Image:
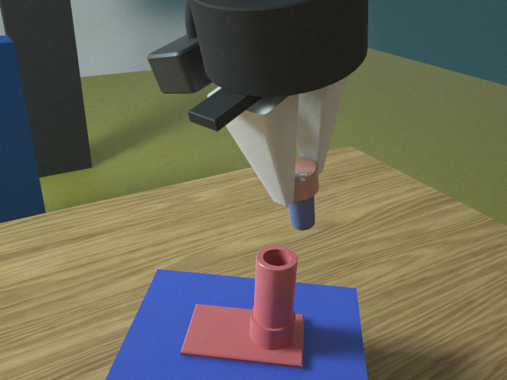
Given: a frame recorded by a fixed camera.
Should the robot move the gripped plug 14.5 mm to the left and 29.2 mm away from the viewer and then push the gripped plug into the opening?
No. That move goes the wrong way. Swing the gripped plug's tail end 8° to the right and 15° away from the viewer, pivoting on its lower end. Shift the gripped plug 14.5 mm to the left and 29.2 mm toward the viewer. Then push it straight in.

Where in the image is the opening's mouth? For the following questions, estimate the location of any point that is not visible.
[277, 257]

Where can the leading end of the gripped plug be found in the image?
[303, 221]

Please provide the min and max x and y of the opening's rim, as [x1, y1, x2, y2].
[262, 249, 291, 265]

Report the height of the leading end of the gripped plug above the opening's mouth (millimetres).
9.1

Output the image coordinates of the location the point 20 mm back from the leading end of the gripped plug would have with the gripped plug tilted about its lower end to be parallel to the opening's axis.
[305, 194]

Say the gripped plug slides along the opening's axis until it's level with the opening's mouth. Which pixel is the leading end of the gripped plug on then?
[302, 233]

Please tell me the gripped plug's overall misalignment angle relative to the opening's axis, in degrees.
17
